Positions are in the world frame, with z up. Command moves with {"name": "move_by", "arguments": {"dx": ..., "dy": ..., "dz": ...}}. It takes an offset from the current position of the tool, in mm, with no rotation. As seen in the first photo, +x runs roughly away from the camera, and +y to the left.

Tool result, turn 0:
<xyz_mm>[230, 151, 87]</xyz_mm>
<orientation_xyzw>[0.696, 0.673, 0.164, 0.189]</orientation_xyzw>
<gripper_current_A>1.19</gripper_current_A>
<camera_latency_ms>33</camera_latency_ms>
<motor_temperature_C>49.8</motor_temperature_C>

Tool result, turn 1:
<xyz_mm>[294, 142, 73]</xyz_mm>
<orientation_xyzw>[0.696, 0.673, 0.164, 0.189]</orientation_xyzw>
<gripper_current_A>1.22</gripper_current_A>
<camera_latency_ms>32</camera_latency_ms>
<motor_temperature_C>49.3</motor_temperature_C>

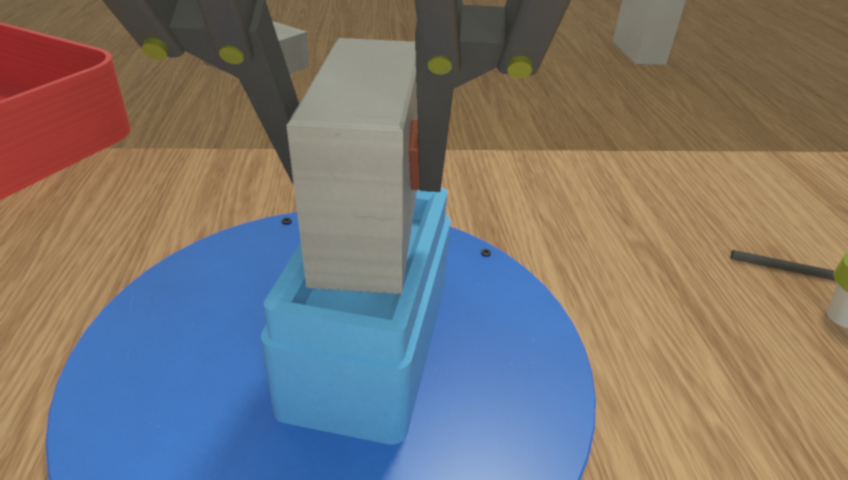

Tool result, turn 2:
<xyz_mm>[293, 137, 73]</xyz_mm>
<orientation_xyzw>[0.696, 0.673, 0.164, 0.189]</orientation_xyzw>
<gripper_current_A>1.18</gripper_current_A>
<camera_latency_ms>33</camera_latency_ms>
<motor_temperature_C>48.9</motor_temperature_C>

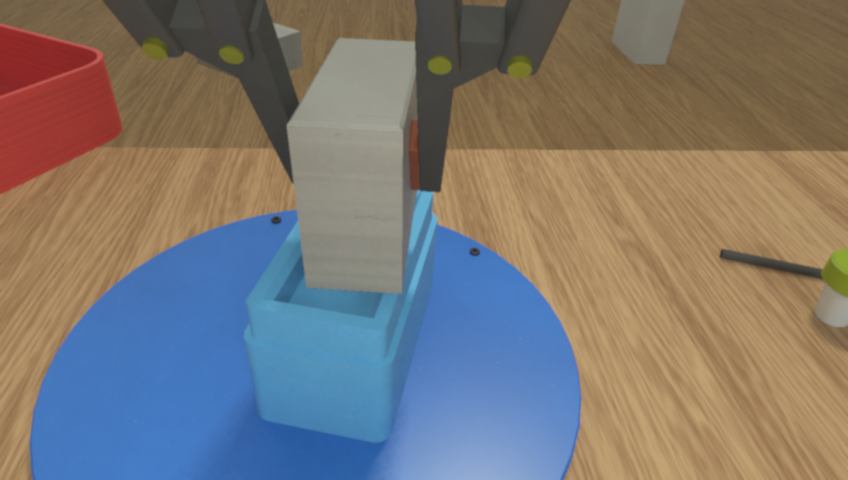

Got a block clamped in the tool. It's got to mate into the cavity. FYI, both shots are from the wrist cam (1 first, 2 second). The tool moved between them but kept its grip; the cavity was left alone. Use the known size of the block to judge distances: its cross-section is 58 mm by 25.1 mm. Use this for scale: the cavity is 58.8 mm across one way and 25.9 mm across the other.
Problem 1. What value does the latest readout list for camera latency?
33 ms

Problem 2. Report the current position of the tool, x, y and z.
[293, 137, 73]

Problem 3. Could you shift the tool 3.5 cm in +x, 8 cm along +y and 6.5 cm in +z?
{"name": "move_by", "arguments": {"dx": 35, "dy": 80, "dz": 65}}

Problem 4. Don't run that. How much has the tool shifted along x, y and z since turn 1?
[-1, -5, 0]
